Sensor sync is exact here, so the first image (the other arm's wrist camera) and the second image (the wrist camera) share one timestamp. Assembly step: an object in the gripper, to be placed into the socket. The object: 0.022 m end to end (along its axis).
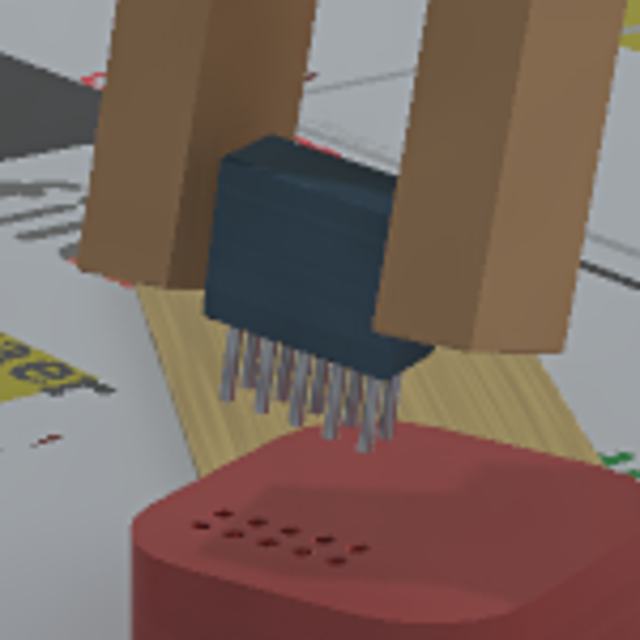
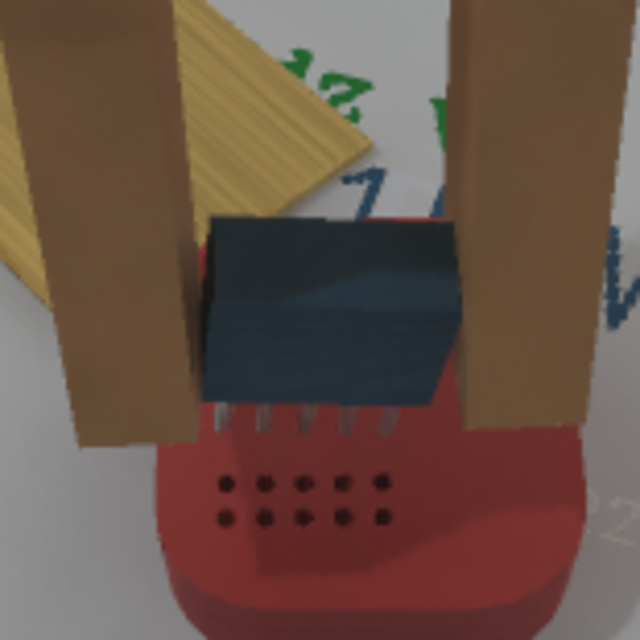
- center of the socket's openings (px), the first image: (278, 536)
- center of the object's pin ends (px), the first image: (305, 417)
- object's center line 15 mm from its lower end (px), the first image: (328, 257)
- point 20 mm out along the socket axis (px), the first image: (282, 316)
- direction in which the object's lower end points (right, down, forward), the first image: [-0.12, 0.85, 0.51]
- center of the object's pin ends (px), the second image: (303, 409)
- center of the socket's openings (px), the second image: (303, 499)
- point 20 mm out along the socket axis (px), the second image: (297, 386)
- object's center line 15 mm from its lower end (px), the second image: (324, 315)
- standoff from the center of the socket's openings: 10 mm
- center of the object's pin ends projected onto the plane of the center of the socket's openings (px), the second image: (305, 463)
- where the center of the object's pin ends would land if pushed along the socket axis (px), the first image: (303, 524)
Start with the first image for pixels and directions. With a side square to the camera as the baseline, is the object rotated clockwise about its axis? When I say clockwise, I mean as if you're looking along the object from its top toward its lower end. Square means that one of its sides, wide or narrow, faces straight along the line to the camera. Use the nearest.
yes
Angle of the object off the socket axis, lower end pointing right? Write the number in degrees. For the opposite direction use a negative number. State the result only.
-6
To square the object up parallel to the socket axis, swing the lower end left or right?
right
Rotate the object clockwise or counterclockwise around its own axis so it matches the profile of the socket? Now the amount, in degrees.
2° clockwise
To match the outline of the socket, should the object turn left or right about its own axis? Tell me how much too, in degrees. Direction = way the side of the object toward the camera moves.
2° left
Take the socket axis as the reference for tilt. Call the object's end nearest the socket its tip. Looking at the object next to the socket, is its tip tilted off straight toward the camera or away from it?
Its tip is tilted off away from the camera.
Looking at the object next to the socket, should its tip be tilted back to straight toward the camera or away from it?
Its tip should be tilted back toward the camera.
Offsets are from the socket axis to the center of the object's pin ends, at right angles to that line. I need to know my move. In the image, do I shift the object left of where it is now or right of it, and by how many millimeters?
Left of it, 2 mm
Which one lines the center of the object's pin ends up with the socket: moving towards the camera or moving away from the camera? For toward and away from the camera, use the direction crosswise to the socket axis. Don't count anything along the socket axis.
towards
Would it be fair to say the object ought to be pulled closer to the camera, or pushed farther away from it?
pulled
